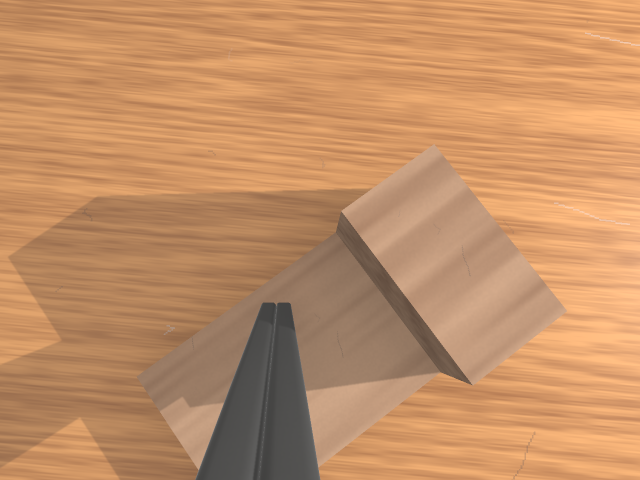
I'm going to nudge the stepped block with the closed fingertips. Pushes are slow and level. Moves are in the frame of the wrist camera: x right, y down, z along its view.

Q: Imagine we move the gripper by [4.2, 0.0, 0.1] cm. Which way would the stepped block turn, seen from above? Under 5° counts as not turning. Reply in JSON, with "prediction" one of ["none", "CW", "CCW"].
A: {"prediction": "none"}

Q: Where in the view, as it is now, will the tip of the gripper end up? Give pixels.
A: [429, 314]

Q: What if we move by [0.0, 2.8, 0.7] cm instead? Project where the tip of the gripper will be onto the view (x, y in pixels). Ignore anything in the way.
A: [279, 408]

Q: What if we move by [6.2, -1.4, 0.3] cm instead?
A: [496, 262]
